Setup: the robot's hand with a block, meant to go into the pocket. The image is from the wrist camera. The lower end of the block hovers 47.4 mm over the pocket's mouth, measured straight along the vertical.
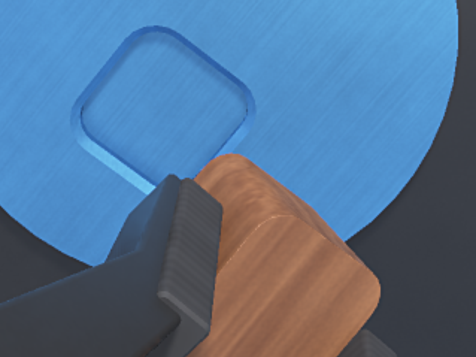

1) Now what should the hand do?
Tilt the block's back end 22° left, pivoting on its leading end. Turn it 4° counterclockwise, as seen from its back end. Shift the block 0.0182 m left and 0.0048 m towards the camera. Then push it straight in.

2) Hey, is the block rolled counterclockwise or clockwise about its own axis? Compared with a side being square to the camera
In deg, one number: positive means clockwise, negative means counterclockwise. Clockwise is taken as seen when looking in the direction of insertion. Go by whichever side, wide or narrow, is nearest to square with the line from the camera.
-18
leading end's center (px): [228, 245]
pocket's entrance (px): [163, 116]
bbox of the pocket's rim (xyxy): [65, 21, 260, 206]
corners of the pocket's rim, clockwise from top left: [150, 21], [260, 106], [175, 206], [65, 125]
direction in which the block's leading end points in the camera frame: [-0.38, -0.25, 0.89]
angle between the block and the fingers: 23°
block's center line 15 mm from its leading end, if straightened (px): [225, 290]
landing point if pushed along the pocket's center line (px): [234, 147]
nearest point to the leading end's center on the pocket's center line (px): [135, 206]
